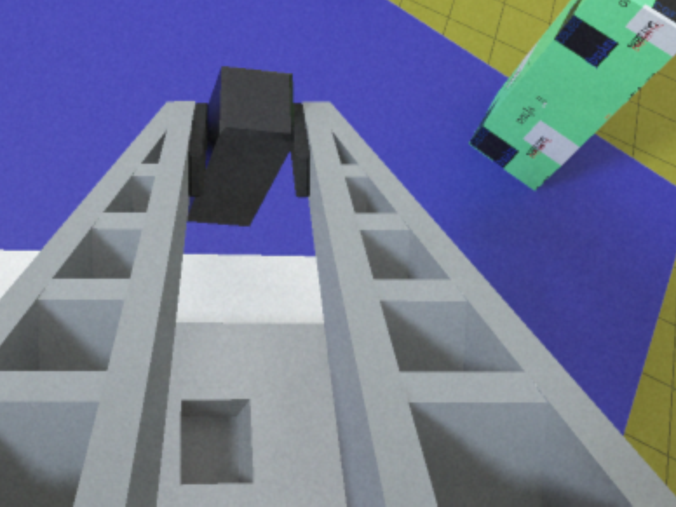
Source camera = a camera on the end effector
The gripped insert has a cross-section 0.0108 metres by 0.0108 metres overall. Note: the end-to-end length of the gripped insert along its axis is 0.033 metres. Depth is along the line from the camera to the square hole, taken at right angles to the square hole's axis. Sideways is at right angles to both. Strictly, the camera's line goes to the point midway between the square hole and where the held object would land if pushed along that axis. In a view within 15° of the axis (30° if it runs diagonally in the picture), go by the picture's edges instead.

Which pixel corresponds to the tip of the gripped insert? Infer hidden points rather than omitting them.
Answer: (217, 194)
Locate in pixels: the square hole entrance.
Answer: (216, 440)
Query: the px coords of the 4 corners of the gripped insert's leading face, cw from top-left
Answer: (192, 165), (244, 170), (244, 223), (189, 219)
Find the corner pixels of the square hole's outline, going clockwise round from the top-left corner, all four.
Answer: (180, 399), (250, 399), (253, 483), (180, 484)
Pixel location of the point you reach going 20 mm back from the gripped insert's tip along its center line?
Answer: (240, 141)
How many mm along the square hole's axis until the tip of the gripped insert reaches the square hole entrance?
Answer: Hard to tell when looking along the axis: about 4 to 21 mm. A look from the side would help.
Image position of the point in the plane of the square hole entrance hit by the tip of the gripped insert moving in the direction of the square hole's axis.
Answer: (208, 218)
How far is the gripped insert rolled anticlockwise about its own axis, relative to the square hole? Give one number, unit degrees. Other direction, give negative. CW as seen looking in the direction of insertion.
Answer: -3
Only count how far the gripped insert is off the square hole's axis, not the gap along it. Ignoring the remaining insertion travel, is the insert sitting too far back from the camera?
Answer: Yes.
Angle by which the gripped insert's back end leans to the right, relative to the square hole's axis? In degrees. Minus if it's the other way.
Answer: +1
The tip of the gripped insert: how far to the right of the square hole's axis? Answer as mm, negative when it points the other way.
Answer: -17.7
